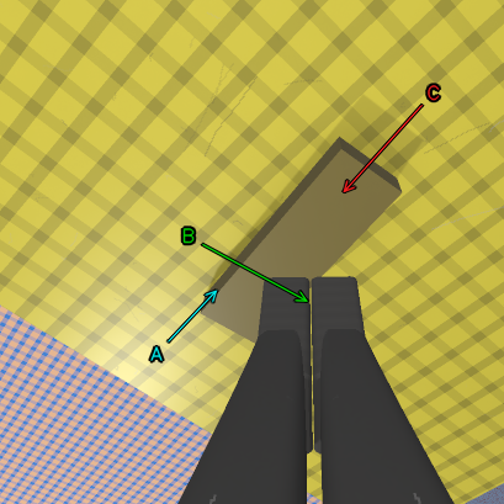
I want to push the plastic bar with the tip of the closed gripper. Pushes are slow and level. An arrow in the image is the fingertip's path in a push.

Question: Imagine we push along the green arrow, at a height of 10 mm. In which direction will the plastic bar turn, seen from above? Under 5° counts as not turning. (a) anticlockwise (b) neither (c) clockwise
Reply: a
